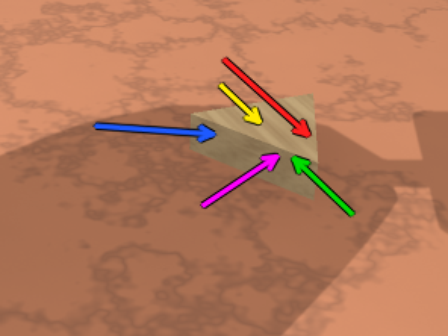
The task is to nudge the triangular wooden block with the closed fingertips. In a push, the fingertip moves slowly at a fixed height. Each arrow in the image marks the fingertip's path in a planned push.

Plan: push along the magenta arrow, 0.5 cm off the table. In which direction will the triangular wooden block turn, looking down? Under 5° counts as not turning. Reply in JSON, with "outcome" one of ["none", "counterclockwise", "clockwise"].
{"outcome": "counterclockwise"}
